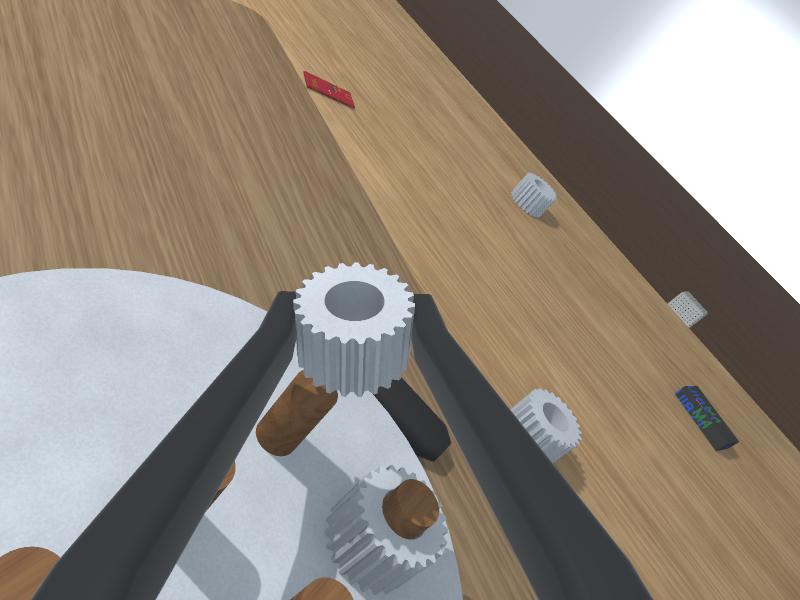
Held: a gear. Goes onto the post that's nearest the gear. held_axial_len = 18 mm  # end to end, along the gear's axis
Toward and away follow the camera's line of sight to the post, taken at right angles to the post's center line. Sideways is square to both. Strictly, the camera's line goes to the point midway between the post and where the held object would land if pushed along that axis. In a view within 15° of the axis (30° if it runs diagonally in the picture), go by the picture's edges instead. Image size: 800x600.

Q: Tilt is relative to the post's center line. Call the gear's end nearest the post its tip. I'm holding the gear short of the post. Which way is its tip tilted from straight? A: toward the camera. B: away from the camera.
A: B

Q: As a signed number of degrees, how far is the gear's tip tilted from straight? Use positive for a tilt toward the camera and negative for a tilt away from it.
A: -15°

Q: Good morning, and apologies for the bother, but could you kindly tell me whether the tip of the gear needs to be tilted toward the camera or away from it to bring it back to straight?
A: Toward

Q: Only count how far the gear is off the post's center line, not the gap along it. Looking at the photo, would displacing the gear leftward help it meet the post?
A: Yes

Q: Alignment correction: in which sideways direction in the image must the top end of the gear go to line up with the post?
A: Right

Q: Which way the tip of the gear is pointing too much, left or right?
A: It points too much to the right.
